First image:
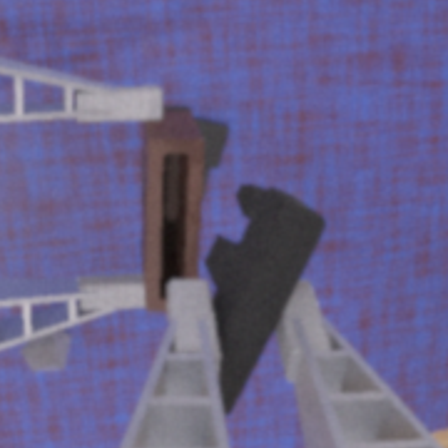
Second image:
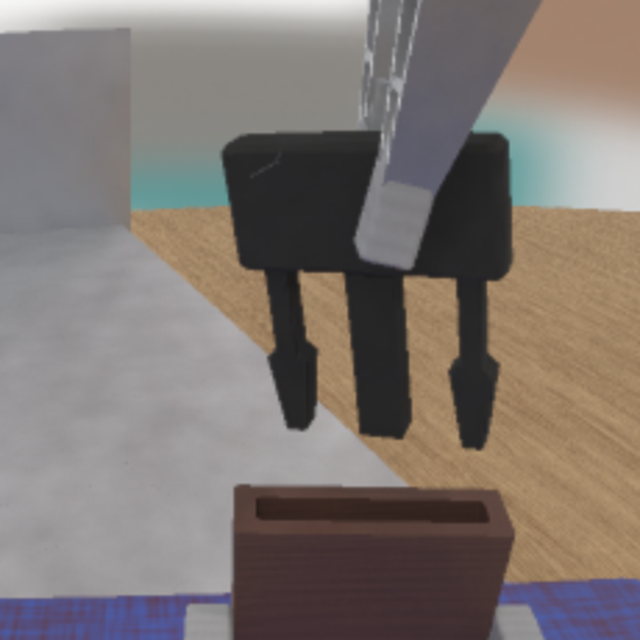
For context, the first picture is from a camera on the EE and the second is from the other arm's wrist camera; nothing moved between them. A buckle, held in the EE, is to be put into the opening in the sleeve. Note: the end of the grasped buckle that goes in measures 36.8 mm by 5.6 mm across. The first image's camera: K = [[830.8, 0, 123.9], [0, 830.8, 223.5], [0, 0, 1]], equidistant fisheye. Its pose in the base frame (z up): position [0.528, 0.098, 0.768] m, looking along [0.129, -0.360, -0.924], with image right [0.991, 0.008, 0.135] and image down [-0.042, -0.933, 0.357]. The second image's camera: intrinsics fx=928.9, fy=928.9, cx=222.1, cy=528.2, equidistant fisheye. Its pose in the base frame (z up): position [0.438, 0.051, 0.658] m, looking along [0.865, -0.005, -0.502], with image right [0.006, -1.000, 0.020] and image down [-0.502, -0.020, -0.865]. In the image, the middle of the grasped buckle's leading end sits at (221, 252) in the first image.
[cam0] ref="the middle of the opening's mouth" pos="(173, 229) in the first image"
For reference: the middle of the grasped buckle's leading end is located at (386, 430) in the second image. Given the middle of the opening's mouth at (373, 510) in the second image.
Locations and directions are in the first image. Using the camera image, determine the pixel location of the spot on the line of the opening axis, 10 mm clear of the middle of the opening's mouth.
(176, 245)

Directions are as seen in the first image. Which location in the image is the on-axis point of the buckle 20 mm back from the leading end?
(234, 274)

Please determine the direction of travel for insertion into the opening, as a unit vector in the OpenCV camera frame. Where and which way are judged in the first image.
[-0.01, -0.35, 0.94]

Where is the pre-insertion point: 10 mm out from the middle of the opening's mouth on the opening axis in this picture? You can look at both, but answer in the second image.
(380, 456)

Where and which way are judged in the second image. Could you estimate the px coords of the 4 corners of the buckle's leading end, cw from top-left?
(297, 412), (489, 432), (483, 450), (285, 429)

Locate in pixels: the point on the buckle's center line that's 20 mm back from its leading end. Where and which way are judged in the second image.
(377, 317)

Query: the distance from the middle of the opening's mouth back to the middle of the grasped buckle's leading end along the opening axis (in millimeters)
8

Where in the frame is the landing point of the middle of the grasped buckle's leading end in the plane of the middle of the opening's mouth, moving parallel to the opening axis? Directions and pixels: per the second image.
(380, 473)

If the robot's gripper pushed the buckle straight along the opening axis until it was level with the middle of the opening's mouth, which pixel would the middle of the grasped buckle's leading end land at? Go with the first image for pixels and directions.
(217, 239)

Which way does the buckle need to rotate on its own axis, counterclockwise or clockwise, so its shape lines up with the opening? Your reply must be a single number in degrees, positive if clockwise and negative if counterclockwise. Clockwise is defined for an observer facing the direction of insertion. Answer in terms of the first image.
-24.0

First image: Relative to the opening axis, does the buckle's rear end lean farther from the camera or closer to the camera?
closer

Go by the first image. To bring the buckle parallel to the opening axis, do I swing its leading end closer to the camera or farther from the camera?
closer

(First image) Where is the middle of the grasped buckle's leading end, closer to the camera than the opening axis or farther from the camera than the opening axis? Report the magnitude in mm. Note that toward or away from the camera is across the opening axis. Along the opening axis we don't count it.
5 mm farther

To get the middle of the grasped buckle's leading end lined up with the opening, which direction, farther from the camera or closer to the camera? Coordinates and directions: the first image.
closer

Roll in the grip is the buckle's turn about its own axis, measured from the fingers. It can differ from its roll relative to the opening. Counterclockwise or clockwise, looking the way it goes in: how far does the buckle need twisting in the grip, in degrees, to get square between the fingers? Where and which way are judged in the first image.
counterclockwise, 24.0 degrees

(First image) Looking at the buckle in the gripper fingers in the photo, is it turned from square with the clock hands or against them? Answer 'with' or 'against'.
with

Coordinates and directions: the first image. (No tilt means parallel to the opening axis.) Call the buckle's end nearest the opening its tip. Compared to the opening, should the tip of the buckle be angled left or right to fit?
Right.

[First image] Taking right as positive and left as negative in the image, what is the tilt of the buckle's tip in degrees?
-2.9°

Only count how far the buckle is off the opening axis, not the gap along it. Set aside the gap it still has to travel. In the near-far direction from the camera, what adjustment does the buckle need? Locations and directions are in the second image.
Move it nearer the camera.

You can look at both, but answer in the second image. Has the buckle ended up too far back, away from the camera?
Yes
